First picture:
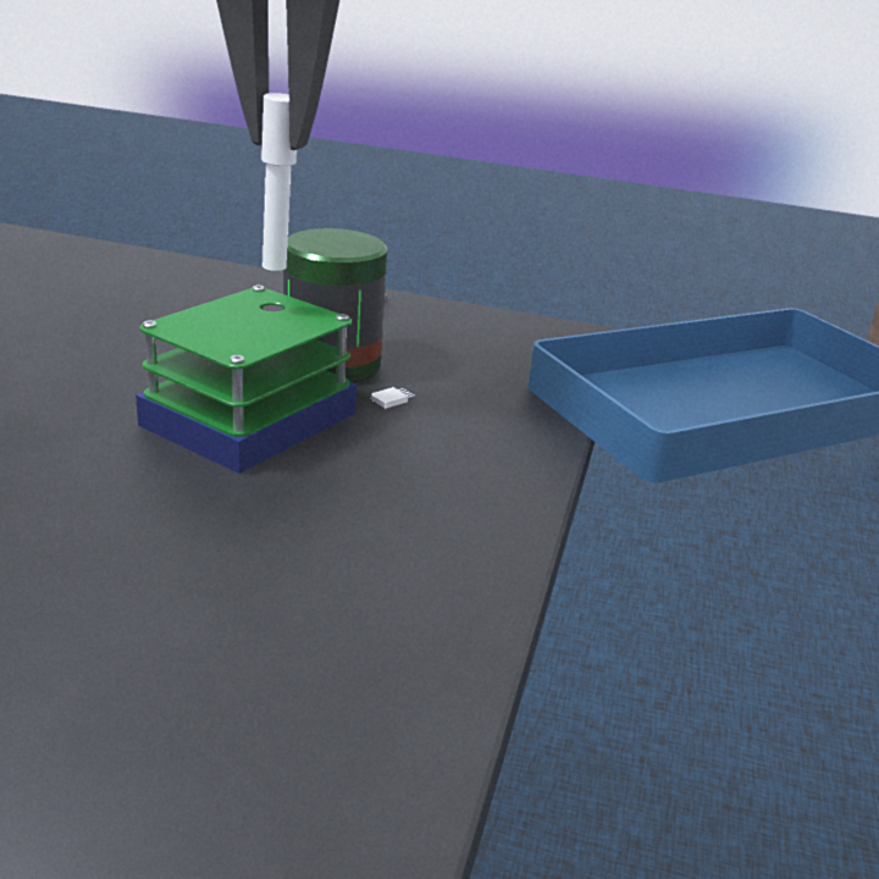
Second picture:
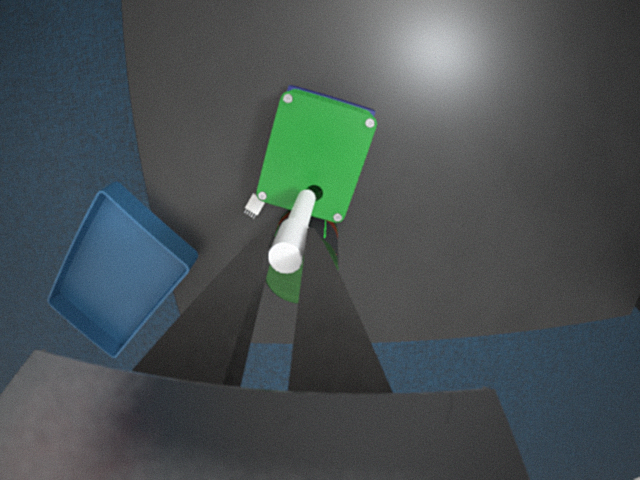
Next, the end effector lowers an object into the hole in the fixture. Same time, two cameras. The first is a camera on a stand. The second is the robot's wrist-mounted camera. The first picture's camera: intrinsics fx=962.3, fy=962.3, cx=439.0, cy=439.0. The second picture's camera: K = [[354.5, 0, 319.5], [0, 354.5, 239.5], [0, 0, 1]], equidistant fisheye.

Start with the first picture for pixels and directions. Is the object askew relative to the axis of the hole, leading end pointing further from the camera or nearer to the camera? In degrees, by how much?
1.3 degrees further
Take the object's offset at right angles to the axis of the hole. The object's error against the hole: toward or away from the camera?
Toward
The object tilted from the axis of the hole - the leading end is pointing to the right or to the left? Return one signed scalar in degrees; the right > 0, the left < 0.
-2.3
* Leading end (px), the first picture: (274, 266)
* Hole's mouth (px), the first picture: (272, 306)
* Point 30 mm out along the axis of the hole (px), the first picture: (272, 252)
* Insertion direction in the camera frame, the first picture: [-0.08, 0.88, 0.47]
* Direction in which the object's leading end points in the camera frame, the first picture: [-0.12, 0.87, 0.48]
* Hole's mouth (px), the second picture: (314, 193)
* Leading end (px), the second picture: (306, 198)
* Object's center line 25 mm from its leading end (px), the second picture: (301, 211)
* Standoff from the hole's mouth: 24.7 mm
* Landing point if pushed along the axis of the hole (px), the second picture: (309, 186)
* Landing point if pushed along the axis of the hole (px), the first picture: (274, 311)
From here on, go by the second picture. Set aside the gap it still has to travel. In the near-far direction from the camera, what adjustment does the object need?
Move it farther from the camera.
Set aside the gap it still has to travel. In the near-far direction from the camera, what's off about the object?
It's too near the camera.
